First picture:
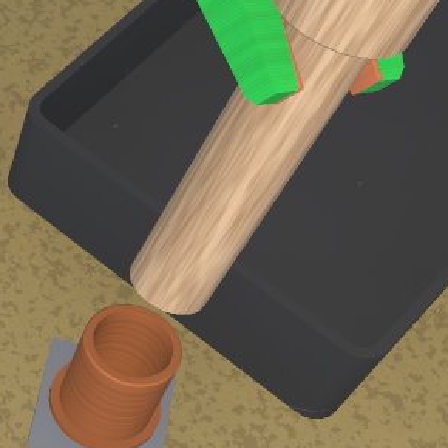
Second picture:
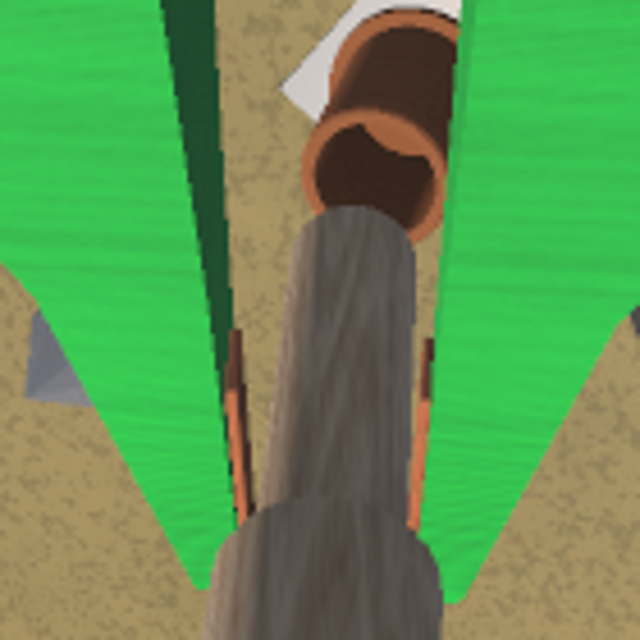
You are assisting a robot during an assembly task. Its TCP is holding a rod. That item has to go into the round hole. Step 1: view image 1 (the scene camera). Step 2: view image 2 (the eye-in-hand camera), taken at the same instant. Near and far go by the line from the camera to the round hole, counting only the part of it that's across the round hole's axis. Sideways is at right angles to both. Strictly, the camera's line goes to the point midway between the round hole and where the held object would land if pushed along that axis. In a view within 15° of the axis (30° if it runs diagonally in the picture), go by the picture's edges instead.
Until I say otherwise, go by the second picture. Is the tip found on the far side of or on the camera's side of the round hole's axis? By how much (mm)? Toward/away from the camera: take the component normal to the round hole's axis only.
Camera's side, 1.0 mm

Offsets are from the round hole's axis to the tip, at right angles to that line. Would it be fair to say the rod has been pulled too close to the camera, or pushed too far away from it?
pulled

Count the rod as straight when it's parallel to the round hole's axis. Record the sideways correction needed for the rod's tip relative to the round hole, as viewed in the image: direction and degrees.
Right, 10°

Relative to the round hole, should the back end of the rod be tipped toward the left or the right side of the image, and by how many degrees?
Toward the left side, 10 degrees

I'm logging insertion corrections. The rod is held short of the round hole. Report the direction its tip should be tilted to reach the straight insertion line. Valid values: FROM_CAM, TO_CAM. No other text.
TO_CAM

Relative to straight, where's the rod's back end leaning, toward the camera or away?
It's leaning toward the camera.
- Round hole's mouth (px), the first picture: [133, 343]
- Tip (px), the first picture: [168, 283]
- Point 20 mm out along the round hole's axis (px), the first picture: [159, 288]
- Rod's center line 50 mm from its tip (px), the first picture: [292, 87]
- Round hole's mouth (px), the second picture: [374, 182]
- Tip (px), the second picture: [353, 264]
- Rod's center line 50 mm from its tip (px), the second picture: [333, 499]
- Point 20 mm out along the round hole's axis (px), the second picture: [337, 263]
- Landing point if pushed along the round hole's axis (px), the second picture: [390, 182]
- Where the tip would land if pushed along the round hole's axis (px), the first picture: [141, 339]
